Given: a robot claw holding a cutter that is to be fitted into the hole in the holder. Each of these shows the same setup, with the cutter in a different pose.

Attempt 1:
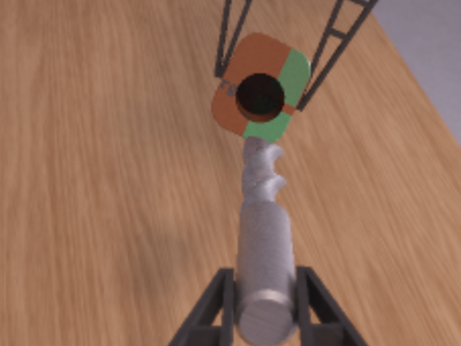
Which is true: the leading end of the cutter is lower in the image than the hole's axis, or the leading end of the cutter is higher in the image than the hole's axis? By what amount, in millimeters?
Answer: Lower, 13.3 mm

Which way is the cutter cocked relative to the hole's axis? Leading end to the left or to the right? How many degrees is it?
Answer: 0 deg

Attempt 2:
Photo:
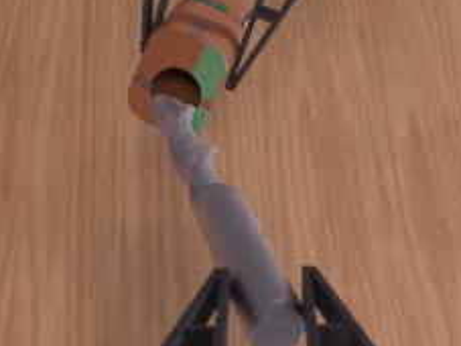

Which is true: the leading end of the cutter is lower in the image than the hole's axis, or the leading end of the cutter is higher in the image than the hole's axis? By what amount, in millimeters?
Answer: Lower, 1.6 mm

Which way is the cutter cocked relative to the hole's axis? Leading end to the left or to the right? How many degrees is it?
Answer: Left, 23 deg

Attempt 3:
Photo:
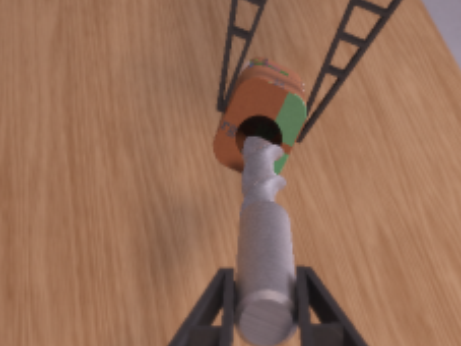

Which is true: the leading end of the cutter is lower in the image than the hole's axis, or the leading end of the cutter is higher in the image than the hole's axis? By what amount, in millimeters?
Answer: Higher, 2.2 mm

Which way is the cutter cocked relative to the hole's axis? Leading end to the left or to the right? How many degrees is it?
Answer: Left, 1 deg

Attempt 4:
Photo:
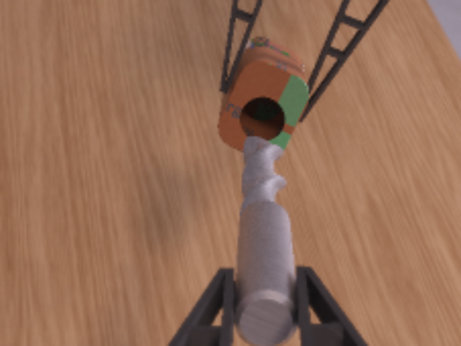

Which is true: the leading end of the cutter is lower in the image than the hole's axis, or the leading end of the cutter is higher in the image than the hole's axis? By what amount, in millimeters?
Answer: 0.0 mm

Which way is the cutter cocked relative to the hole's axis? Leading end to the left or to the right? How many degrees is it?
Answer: 0 deg

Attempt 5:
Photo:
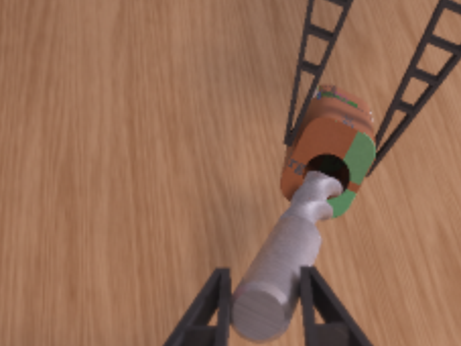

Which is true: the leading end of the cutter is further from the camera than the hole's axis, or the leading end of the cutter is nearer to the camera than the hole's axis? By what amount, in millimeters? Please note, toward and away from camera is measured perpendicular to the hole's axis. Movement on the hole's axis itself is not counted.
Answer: Nearer, 3.6 mm

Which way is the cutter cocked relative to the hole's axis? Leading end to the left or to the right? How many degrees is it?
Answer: Right, 5 deg

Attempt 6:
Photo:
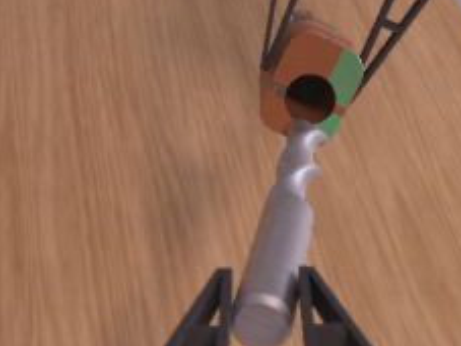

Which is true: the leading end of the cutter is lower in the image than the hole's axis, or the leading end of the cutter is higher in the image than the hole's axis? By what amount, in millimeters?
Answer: Lower, 8.4 mm

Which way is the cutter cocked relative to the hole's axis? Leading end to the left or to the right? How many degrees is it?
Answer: Right, 7 deg

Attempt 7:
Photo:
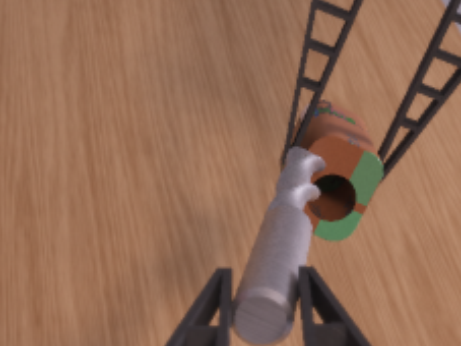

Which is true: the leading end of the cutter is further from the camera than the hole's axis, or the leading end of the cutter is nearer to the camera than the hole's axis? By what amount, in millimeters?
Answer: Nearer, 13.6 mm

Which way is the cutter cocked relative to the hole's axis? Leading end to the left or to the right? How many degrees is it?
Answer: Right, 6 deg

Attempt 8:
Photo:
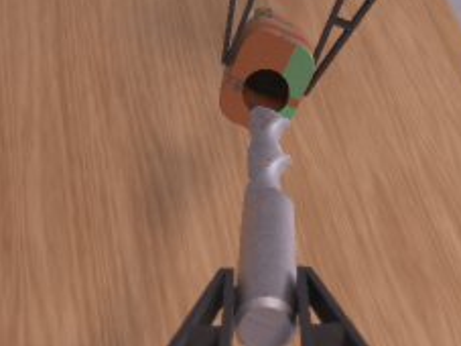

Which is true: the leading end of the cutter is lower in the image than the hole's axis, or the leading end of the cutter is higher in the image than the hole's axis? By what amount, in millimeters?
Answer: Lower, 1.6 mm

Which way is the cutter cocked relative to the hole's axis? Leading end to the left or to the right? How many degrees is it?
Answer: Right, 1 deg
